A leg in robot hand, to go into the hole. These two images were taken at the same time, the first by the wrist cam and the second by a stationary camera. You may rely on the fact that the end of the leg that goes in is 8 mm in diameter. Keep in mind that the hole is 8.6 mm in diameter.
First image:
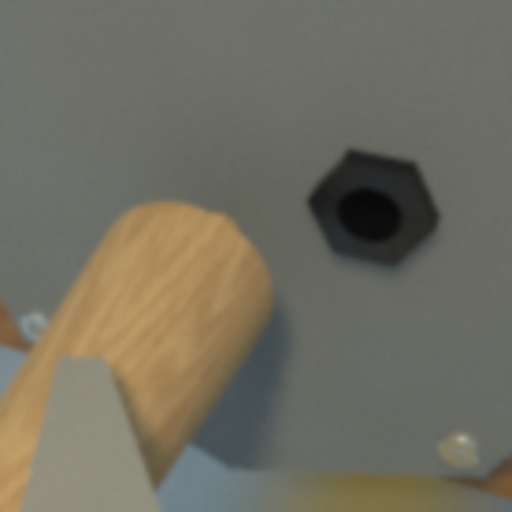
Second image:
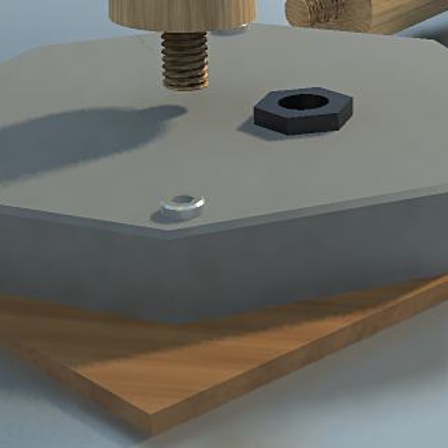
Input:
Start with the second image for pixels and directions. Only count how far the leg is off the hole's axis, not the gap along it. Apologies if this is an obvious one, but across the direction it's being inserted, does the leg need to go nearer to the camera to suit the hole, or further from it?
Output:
nearer

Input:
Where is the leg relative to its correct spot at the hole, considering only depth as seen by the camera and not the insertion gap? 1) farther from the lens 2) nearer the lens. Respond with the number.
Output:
1

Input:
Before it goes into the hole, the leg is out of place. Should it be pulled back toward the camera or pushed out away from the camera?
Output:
Pulled back

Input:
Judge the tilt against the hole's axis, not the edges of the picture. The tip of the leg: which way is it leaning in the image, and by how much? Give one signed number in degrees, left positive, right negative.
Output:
3°

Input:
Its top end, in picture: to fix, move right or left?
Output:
left

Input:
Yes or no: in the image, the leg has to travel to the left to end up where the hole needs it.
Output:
No

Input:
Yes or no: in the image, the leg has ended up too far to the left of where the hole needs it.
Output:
Yes

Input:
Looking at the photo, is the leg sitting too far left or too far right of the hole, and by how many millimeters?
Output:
Too far left, 19.5 mm
